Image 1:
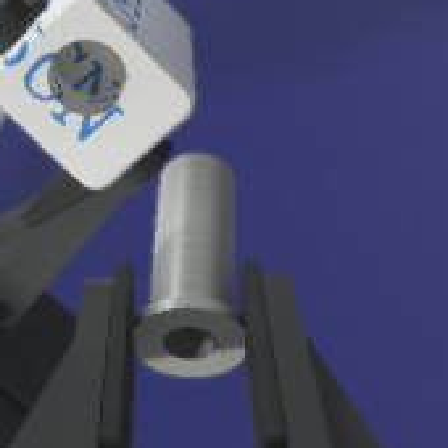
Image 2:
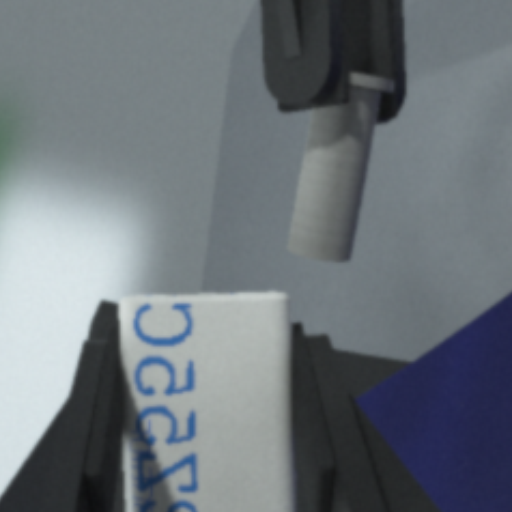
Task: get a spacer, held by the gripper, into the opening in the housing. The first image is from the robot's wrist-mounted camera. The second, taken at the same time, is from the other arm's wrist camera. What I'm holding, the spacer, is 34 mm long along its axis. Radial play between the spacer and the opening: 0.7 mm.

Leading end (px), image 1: [197, 181]
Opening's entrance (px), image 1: [87, 78]
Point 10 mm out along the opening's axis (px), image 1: [81, 98]
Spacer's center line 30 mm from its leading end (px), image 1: [191, 324]
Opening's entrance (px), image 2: [191, 295]
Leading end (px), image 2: [319, 253]
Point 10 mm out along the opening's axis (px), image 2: [189, 240]
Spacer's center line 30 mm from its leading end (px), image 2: [347, 93]
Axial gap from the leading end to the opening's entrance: 7 mm
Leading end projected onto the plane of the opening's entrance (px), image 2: [320, 290]
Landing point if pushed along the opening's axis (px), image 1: [196, 164]
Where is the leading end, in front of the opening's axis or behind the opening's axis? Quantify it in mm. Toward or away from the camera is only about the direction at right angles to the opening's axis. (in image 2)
Behind, 4 mm
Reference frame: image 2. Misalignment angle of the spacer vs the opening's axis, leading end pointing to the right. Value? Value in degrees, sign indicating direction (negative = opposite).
-12
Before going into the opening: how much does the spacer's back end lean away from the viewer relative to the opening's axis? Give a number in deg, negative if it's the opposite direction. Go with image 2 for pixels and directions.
-14
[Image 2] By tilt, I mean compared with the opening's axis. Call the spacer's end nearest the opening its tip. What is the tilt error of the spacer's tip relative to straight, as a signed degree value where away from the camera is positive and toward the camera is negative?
+14°
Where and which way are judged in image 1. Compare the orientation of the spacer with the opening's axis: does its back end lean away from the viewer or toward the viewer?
Away
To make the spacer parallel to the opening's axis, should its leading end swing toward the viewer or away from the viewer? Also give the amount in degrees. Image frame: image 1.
Away, 18 deg
